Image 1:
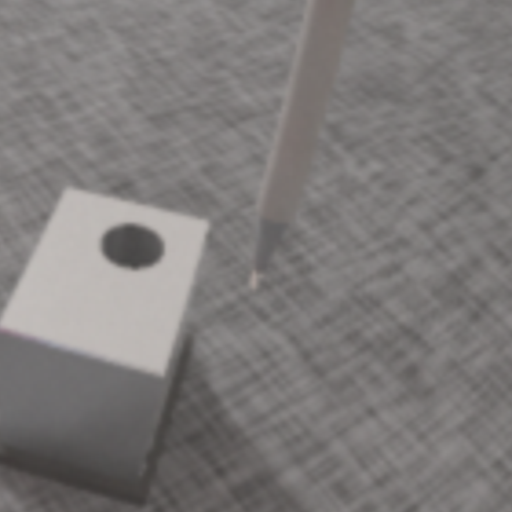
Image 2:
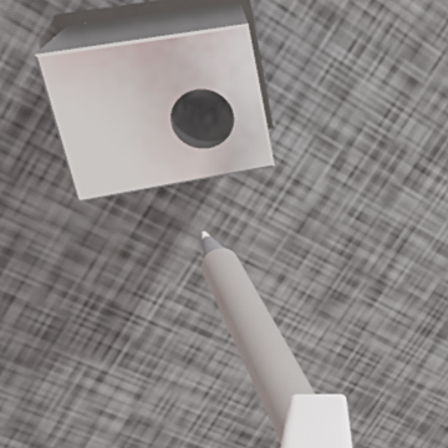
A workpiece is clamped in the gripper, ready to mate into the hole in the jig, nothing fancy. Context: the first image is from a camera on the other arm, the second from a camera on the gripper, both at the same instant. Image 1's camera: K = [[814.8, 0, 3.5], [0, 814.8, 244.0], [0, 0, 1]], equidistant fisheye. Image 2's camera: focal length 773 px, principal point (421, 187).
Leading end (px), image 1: (252, 288)
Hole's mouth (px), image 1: (132, 246)
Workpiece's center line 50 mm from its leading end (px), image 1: (308, 95)
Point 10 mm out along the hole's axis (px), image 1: (136, 216)
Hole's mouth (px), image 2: (202, 119)
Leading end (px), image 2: (203, 233)
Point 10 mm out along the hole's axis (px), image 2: (202, 129)
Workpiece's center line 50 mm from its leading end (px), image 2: (247, 317)
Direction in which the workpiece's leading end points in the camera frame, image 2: [-0.43, -0.32, 0.85]
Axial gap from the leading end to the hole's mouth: 1.9 mm
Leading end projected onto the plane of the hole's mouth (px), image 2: (203, 230)
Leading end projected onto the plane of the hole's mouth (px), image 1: (250, 294)

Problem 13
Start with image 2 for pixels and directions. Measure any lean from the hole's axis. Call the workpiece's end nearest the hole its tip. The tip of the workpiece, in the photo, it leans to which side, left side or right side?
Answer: left

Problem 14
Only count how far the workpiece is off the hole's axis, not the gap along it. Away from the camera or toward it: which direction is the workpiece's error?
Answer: Away from the camera.

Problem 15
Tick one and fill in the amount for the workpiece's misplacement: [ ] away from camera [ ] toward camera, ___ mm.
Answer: Away from camera, 31.5 mm
